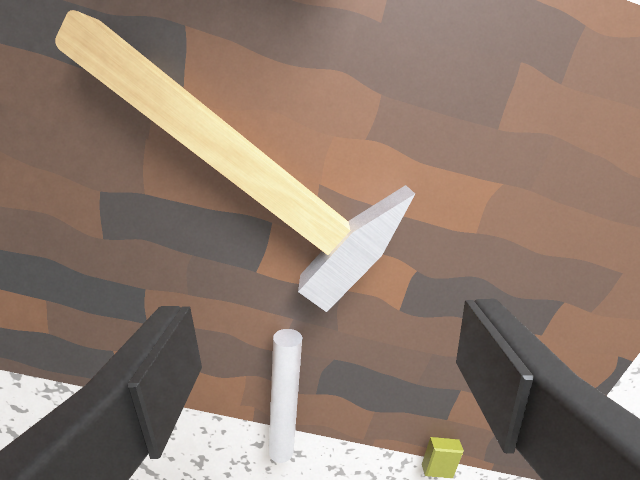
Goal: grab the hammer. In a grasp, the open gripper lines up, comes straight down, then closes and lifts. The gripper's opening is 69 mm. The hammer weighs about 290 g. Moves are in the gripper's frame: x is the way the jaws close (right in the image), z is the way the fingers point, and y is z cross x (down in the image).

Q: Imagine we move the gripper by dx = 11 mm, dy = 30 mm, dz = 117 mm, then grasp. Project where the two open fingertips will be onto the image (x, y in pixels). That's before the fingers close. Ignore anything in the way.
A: [287, 257] and [399, 254]

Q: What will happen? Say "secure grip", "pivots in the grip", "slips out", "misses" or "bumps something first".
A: secure grip

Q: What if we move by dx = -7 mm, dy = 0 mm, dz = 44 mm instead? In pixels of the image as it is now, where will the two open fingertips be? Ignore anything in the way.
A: [218, 266] and [398, 262]

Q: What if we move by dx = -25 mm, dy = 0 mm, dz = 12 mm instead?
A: [128, 313] and [359, 308]
